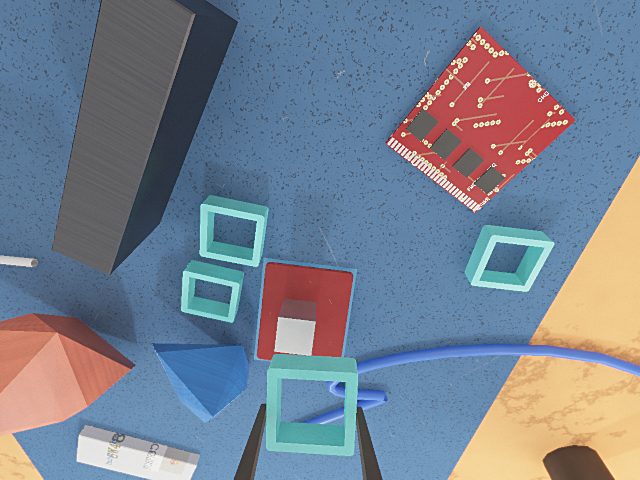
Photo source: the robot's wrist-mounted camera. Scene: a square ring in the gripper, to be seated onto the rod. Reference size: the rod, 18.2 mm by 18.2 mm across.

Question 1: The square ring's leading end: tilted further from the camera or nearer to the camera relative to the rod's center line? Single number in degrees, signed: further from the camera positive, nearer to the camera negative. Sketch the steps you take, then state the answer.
If it were straight, the square ring would be seen about 35° from end-on
It's seen about 32° from end-on
Its tail end leans 35 - 32 = 3° nearer to the camera, so its leading end points further from the camera
So: +3

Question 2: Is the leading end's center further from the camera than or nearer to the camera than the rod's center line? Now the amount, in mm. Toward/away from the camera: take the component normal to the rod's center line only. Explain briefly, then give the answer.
Leading end at (313, 394), rod at (294, 336)
Gap along the axis ≈ 39.7 mm
Pushed straight on, it lands at (315, 342)
Its miss has a component of 4.0 px further from the camera
Scale that way ≈ 1.89 px/mm
Offset = 4.0 / 1.89 = 2.1 mm
So: 2.1 mm further

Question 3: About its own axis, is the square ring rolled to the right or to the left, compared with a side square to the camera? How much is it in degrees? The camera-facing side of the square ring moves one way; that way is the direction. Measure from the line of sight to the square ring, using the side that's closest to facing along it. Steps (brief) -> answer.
Across its leading end, its midline runs from (272, 391) to (354, 396)
Square to the camera, that would run from (272, 389) to (353, 399)
So it's rolled about 4° to the left
So: 4 degrees left

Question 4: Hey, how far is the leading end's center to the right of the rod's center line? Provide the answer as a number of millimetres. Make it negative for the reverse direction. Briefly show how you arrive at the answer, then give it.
Leading end at (313, 394), rod at (294, 336)
Gap along the axis ≈ 39.7 mm
Pushed straight on, it lands at (315, 342)
Its miss has a component of 20.7 px to the right
Scale that way ≈ 2.04 px/mm
Offset = 20.7 / 2.04 = 10.1 mm
So: +10.1

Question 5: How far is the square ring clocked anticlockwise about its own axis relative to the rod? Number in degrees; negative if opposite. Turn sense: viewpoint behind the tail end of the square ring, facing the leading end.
+5

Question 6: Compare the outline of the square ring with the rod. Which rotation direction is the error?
Counterclockwise

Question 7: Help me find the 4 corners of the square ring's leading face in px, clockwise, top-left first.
(273, 353), (356, 357), (352, 434), (271, 429)

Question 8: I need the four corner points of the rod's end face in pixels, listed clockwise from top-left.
(278, 317), (315, 321), (311, 355), (274, 351)

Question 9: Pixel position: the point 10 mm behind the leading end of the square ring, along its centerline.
(311, 411)

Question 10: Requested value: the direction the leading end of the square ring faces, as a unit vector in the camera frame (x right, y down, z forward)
[0.04, -0.13, 0.99]
